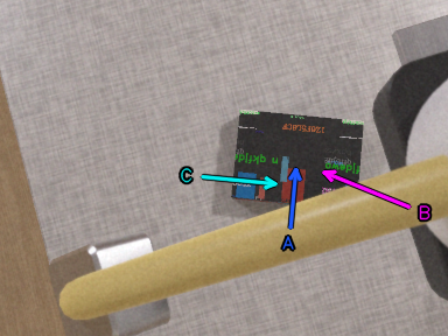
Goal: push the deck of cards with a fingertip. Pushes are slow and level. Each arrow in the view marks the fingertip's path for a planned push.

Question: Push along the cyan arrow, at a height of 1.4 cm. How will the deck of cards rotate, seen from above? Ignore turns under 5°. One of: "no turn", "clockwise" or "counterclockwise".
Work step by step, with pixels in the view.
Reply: The push goes from (202, 176) to (275, 183).
In the view, it goes mostly right.
The center of mass is at (297, 160).
The push's line passes below the center of mass.
Pushing right, below the center of mass, turns it counterclockwise.
Answer: counterclockwise
